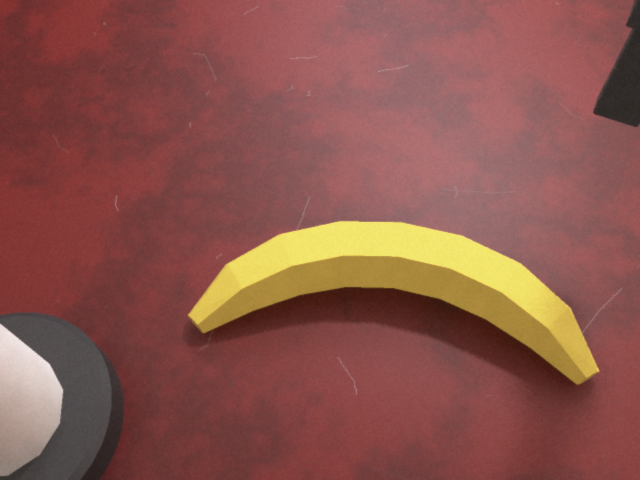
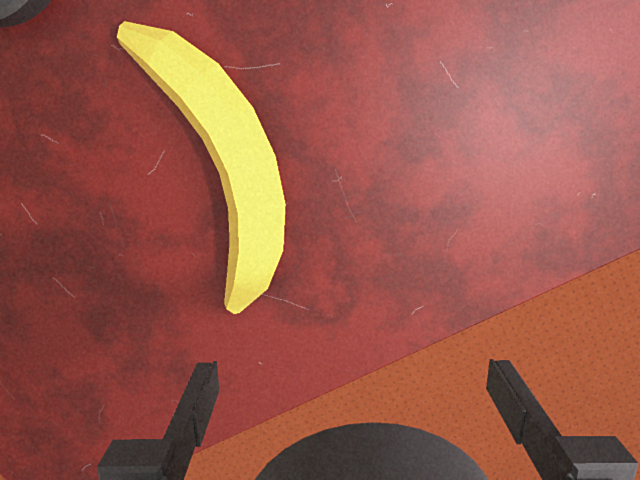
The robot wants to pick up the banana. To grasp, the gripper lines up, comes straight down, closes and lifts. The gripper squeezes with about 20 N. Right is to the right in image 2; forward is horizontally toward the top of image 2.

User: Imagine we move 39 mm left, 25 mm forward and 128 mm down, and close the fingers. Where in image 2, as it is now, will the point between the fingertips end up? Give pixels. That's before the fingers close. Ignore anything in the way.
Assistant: (274, 213)

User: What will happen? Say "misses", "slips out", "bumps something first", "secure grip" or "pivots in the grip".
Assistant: secure grip

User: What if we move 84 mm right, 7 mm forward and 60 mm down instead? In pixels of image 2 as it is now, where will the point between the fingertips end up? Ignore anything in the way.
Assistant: (525, 287)

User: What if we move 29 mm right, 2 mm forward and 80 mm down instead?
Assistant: (399, 279)
